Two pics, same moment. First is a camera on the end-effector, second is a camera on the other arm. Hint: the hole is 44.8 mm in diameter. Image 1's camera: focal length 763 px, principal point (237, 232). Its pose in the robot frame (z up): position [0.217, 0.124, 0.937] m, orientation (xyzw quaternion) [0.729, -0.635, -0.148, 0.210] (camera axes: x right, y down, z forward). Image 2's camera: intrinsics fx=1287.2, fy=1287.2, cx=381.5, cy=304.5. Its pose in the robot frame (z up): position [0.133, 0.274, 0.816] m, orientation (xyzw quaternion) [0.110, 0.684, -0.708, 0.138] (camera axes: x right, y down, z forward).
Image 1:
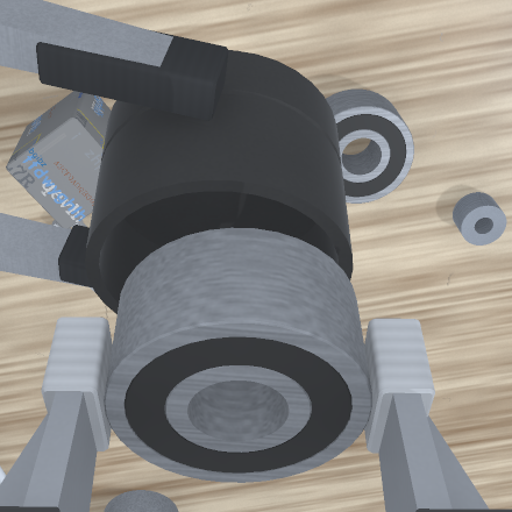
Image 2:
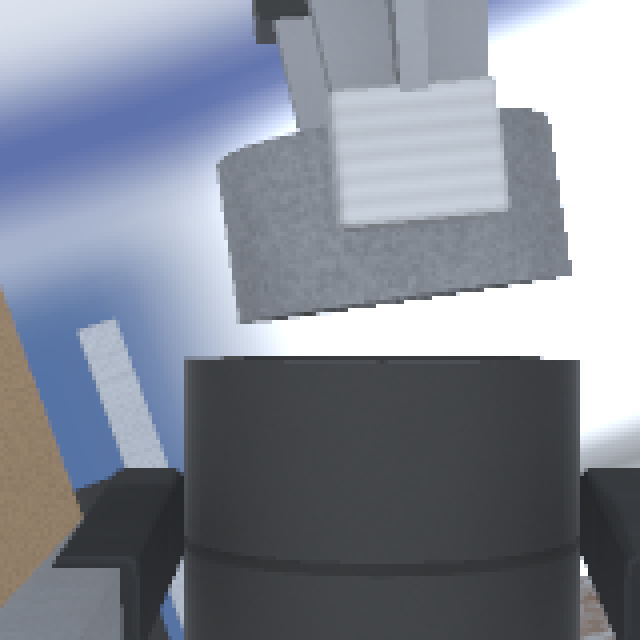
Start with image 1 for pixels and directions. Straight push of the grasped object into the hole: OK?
No. Swing the grasped object's back end 8 degrees further from the camera, pivoting on its leading end. Move the grasped object 3.6 mm to the left and 3.5 mm nearer to the camera. Then slide it straight in.

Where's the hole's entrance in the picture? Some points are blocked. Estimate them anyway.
(219, 273)

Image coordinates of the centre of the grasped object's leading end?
(238, 317)

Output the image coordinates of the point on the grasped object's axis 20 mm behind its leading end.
(238, 407)

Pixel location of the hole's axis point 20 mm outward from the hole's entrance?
(217, 366)

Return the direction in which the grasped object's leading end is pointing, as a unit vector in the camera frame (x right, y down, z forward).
[0.00, -0.66, 0.75]

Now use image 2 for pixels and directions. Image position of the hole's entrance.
(382, 358)

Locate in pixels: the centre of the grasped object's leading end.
(405, 300)

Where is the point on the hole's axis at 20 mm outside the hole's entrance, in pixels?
(382, 202)

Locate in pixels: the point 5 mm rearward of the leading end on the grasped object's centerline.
(400, 262)

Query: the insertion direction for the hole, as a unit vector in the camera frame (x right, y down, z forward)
[0.00, 1.00, -0.03]

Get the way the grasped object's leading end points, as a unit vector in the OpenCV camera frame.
[0.14, 0.99, -0.02]

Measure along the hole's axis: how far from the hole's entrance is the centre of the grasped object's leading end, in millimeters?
7.6 mm

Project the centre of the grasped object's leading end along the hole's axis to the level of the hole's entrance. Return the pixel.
(405, 357)

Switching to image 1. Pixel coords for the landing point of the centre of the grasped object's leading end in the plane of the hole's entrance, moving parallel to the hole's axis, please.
(238, 284)

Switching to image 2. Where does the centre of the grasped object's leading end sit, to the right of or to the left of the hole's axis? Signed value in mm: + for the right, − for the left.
3.1

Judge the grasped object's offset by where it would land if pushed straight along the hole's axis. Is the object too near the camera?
No

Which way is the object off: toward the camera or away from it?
Away from the camera, 3.9 mm.
